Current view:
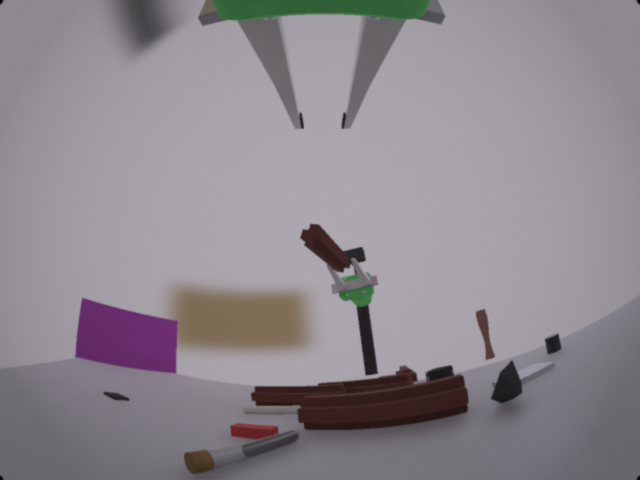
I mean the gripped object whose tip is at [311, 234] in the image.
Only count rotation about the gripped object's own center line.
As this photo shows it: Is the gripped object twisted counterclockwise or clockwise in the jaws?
Clockwise
